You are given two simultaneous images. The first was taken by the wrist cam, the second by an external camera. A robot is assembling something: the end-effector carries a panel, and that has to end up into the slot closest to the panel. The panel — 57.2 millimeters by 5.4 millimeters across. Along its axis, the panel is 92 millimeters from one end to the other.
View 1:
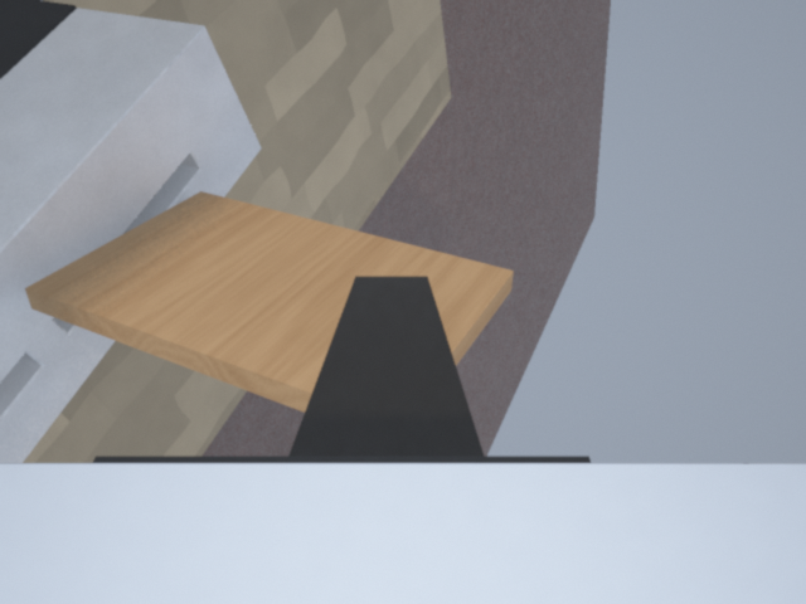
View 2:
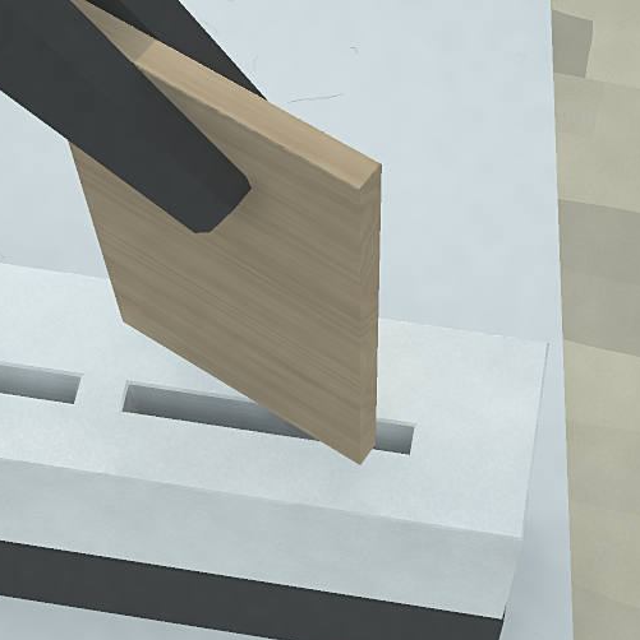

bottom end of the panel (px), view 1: [125, 243]
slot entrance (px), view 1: [133, 237]
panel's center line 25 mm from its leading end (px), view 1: [203, 267]
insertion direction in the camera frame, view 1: [-0.88, -0.26, 0.39]
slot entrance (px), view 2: [267, 417]
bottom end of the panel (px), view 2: [247, 382]
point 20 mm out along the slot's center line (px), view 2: [260, 370]
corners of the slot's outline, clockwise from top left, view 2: [128, 382], [414, 425], [409, 453], [121, 410]
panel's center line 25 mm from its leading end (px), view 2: [237, 319]
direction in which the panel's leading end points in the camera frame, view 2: [-0.01, 0.39, 0.92]
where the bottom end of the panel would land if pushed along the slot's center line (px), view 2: [248, 392]
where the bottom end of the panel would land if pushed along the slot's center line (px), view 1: [112, 239]

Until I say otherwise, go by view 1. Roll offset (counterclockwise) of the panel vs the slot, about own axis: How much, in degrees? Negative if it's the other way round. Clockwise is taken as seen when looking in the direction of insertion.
-24

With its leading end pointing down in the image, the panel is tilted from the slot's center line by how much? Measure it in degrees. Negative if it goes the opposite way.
0

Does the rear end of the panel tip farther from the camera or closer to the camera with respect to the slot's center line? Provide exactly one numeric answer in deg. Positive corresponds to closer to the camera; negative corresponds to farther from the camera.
0

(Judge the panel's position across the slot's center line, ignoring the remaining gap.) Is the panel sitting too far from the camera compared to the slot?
No

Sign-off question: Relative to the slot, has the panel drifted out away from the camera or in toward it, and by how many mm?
In toward the camera, 6.7 mm

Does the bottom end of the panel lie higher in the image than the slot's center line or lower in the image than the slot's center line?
lower

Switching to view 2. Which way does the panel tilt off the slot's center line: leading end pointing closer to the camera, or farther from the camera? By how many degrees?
0°
